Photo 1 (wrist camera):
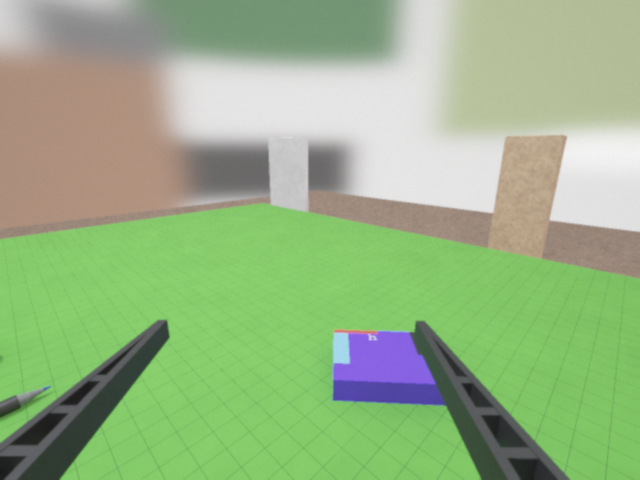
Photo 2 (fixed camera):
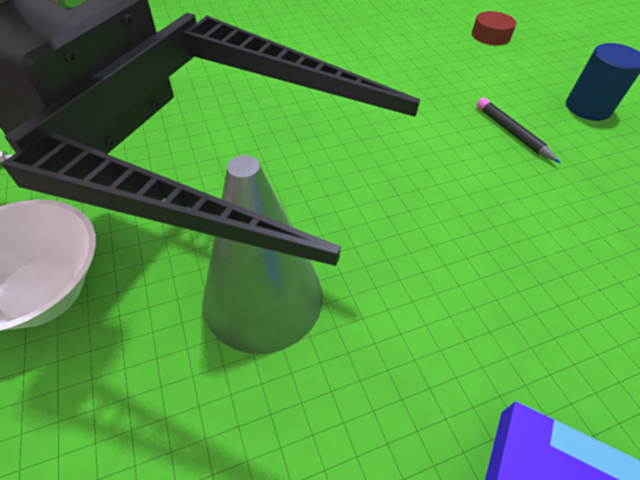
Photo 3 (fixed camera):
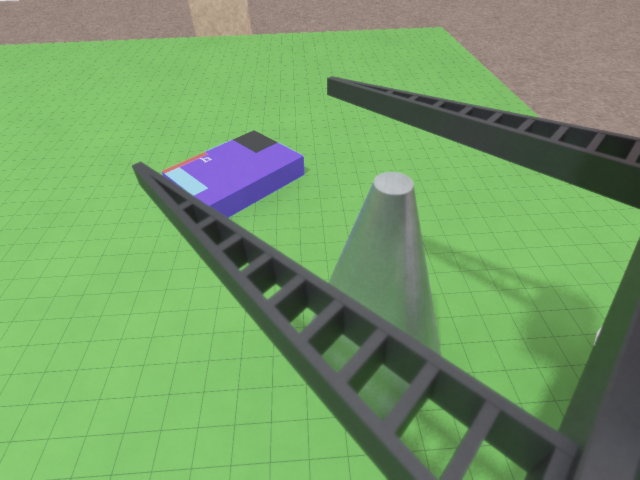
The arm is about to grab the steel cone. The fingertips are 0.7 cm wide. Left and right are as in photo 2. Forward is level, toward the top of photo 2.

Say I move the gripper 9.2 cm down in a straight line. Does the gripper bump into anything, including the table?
Yes
